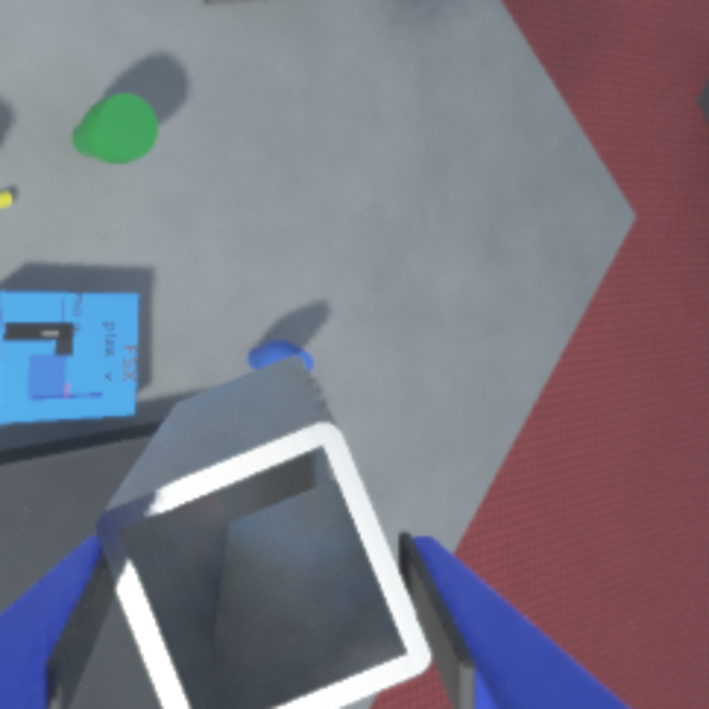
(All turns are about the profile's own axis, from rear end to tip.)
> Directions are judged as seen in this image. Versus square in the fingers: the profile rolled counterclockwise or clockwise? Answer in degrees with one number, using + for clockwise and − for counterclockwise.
-22

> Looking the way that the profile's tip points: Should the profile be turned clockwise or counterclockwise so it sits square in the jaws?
Clockwise
